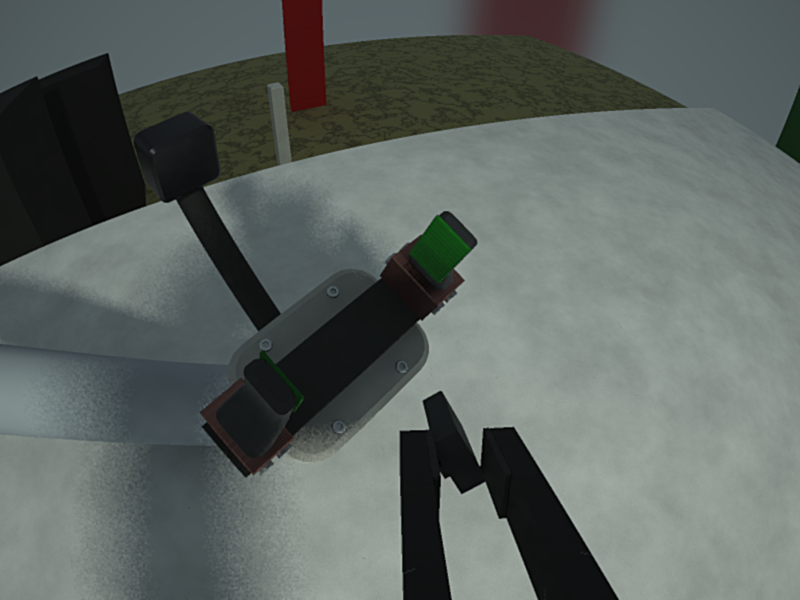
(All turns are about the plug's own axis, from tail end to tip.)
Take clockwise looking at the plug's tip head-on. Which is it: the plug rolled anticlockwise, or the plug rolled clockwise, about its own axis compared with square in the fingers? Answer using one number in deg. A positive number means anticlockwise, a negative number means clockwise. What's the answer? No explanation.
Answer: -30
